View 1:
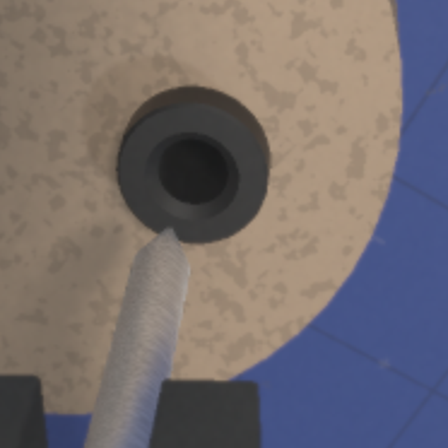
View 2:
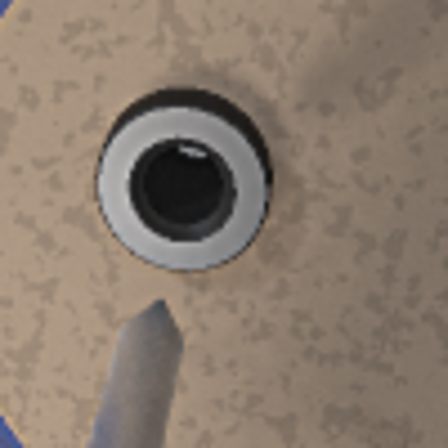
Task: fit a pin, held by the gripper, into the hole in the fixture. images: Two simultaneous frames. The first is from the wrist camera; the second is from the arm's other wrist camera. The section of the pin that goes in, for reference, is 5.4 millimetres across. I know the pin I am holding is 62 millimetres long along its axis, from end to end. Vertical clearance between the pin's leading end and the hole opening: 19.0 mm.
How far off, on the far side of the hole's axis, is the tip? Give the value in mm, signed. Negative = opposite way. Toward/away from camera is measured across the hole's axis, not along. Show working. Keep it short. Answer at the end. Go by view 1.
View 1: tip at (169, 230), hole at (192, 177)
View 2: tip at (161, 302), hole at (182, 191)
Let g be the gap along the axis, d the offset away from view 1's camera, and s the offset to the right in view 1
s ≈ -1.1 mm
In view 1 it looks 5.5 mm out along the axis: 0.43 g + 0.9 d + 0.01 s = 5.5
In view 2 it looks 9.5 mm out along the axis: 0.35 g - 0.92 d - 0.18 s = 9.5
Solving: g = 18.9 mm, d = -2.9 mm
Final answer: -2.9

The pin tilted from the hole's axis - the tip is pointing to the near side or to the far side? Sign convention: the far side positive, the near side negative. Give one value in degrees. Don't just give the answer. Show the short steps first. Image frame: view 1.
Tip at (169, 230)
30 mm back along its center line: (132, 394)
If it were straight, that would be at (131, 399)
The difference has a component of 4.9 px to the near side
At about 10.31 px/mm, that's 4.9 / 10.31 = 0.5 mm
Its rear end leans asin(0.5 / 30) = 1° that way, so its tip points to the far side
Final answer: 1

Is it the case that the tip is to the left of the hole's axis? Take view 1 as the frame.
Yes

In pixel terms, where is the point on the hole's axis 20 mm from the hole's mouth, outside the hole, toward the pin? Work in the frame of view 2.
(162, 274)

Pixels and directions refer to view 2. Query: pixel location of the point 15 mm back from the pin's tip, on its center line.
(141, 383)

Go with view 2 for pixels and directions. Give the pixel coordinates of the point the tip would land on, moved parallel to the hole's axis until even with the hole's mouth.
(180, 221)

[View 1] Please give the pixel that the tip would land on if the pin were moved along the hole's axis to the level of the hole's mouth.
(187, 150)
